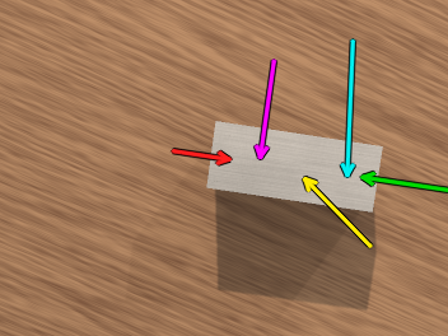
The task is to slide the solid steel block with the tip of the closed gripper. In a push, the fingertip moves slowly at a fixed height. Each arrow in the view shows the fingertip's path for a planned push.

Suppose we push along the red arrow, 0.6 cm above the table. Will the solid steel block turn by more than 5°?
No.
